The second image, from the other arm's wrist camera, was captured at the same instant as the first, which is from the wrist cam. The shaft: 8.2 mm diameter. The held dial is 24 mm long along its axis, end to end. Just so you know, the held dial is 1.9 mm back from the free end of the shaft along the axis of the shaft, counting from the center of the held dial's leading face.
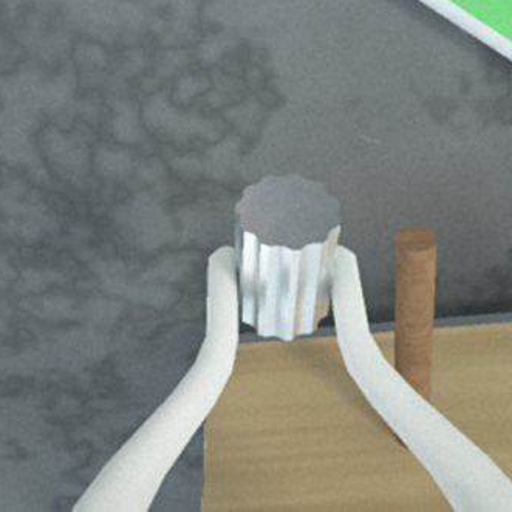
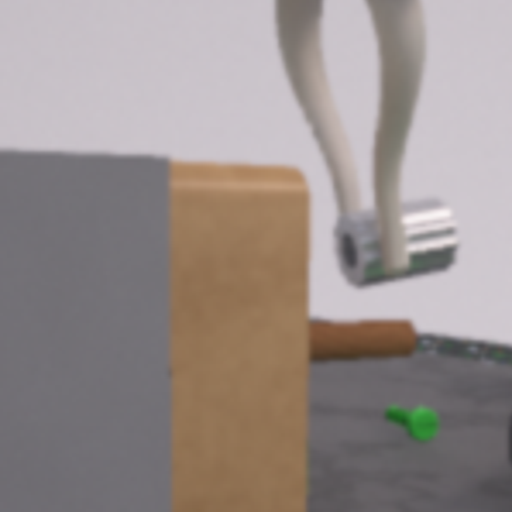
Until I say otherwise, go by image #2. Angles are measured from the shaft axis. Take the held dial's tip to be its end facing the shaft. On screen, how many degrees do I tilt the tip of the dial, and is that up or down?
9°, up
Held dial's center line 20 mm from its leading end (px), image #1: (287, 224)
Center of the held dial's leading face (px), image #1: (282, 299)
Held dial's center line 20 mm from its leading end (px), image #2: (426, 236)
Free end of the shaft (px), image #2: (406, 338)
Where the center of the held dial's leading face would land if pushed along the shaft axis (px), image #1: (282, 307)
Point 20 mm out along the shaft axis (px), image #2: (482, 334)
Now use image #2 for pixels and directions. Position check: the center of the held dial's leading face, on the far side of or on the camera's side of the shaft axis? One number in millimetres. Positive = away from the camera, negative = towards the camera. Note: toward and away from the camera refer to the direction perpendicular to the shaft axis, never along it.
+26.4
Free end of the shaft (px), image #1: (415, 238)
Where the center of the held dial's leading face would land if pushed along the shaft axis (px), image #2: (342, 251)
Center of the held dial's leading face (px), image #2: (349, 251)
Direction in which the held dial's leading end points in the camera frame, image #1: [-0.01, 0.79, 0.62]
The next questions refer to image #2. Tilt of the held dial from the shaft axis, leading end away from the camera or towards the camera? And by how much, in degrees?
Away, 7°
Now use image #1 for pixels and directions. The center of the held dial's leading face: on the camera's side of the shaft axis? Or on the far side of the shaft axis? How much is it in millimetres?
Camera's side, 19.7 mm
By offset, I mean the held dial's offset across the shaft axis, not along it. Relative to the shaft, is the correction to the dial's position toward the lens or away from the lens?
Away from the lens
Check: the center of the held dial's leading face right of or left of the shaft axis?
Left
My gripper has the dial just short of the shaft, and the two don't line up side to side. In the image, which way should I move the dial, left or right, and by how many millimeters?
Right, 26.1 mm
